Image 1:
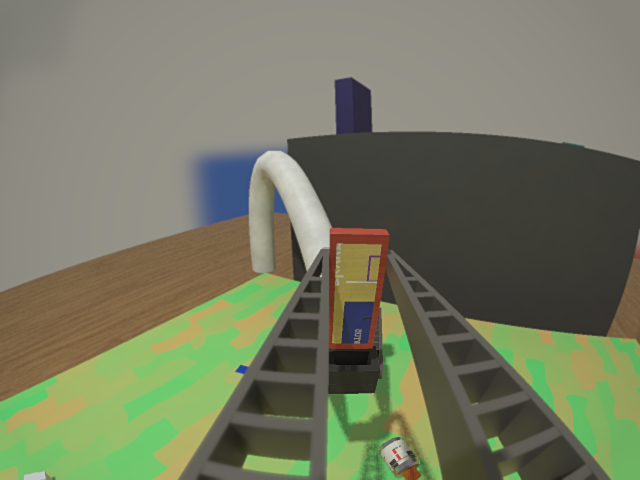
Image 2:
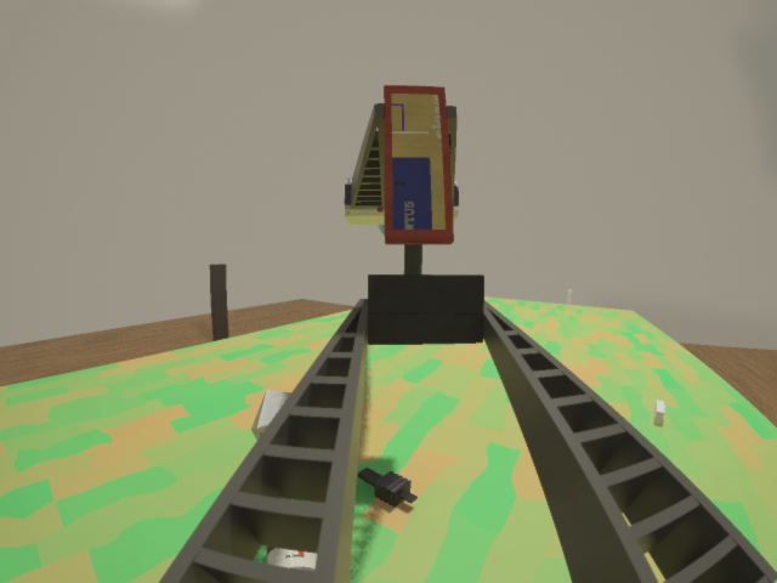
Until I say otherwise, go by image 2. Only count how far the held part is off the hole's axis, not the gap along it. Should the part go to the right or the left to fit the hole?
It should go to the right.
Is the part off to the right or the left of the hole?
It's off to the left.
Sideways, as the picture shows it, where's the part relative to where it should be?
Too far left
